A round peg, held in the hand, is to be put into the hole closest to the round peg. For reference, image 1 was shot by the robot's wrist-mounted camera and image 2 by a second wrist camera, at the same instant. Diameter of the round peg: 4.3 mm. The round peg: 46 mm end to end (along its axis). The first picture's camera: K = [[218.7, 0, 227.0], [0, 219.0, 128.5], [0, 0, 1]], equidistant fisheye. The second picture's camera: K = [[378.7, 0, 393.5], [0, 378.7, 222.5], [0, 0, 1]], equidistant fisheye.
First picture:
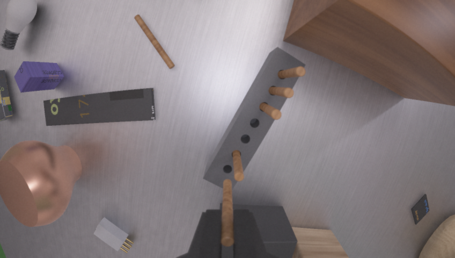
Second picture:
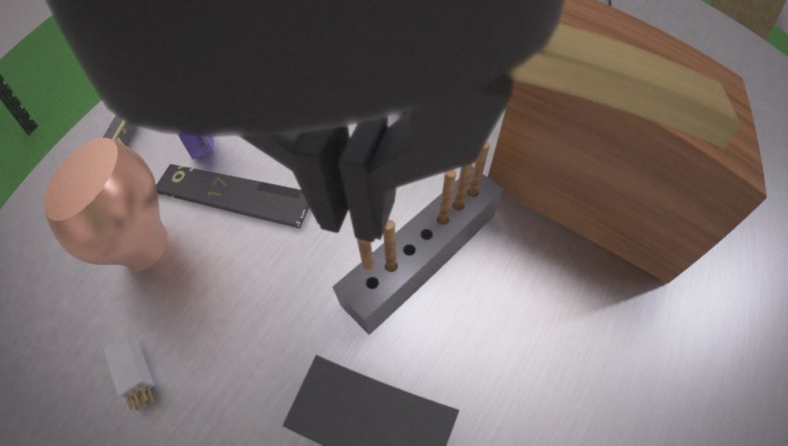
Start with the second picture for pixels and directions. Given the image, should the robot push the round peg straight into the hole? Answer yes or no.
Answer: Yes. It's lined up and straight, so guide it straight in.
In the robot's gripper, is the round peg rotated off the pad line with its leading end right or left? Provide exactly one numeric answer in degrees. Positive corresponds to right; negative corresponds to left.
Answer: 0
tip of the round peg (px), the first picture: (227, 182)
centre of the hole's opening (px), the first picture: (227, 169)
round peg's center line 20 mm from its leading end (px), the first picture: (227, 202)
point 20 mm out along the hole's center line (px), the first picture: (227, 184)
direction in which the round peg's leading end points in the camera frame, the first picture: [0.00, -0.20, 0.98]
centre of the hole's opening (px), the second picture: (372, 282)
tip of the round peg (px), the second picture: (368, 264)
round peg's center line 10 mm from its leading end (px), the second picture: (365, 251)
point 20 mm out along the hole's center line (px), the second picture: (368, 260)
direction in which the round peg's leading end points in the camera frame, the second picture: [0.02, 0.53, 0.85]
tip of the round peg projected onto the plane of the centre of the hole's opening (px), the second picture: (371, 283)
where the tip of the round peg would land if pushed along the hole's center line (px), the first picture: (227, 169)
